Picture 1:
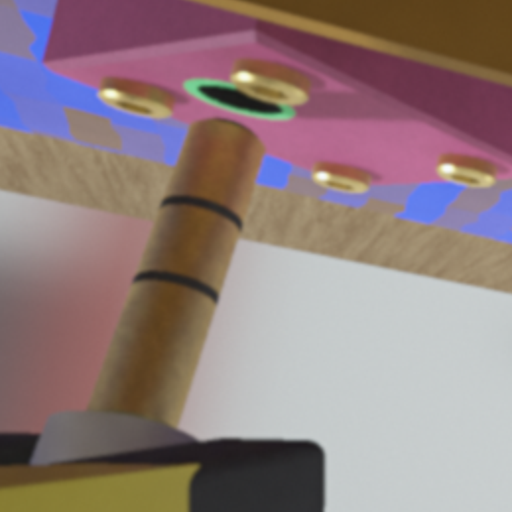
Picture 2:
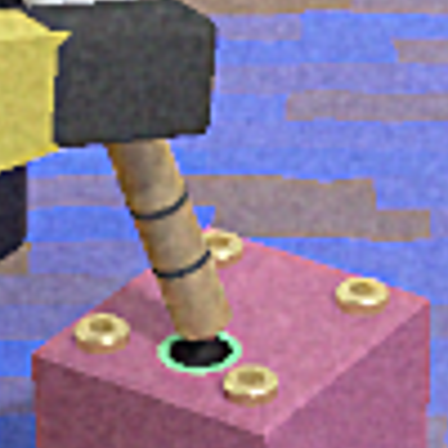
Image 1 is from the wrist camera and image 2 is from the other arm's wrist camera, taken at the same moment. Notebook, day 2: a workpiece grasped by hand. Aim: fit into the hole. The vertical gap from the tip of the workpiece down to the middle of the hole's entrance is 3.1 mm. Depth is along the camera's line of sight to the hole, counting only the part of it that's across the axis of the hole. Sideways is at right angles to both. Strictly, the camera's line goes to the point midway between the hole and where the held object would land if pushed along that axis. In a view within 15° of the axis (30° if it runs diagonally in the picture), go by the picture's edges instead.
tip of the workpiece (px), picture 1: x=230, y=132
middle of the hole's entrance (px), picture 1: x=240, y=99
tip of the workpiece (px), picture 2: x=206, y=328
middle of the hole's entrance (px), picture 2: x=199, y=351
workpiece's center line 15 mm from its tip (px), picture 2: x=163, y=214
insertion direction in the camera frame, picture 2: [-0.02, 0.83, 0.56]
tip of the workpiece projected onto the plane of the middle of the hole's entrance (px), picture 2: x=207, y=352
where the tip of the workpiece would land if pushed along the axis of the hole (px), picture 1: x=237, y=101
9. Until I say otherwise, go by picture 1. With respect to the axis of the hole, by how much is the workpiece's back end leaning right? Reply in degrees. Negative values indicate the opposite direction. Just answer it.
-4.6
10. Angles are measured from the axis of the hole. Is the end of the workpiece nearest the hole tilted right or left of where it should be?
right
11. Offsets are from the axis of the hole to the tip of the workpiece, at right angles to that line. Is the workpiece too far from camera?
Yes
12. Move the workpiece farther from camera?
No
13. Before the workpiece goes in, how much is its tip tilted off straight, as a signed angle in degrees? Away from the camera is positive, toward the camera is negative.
+15.6°
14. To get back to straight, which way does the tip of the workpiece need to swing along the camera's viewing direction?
Toward the camera
